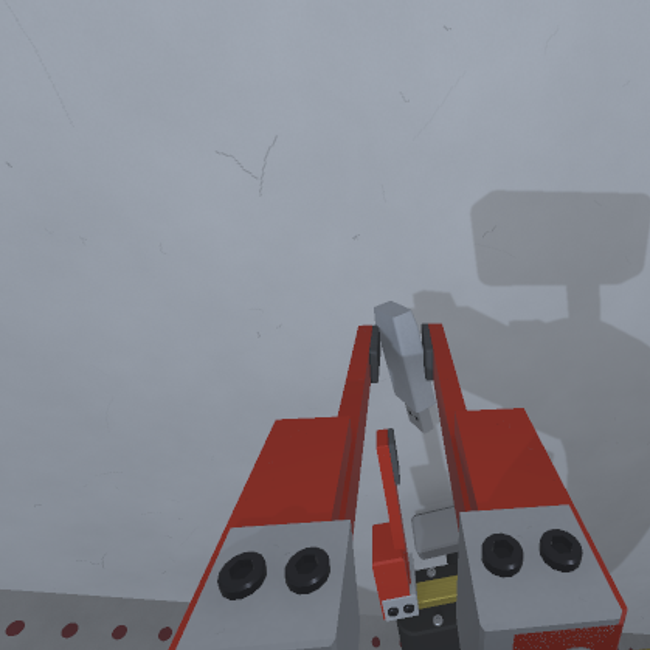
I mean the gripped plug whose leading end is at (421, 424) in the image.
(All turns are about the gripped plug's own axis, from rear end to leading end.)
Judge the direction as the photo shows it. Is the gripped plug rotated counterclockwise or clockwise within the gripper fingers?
counterclockwise

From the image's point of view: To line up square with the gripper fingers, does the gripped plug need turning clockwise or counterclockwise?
clockwise
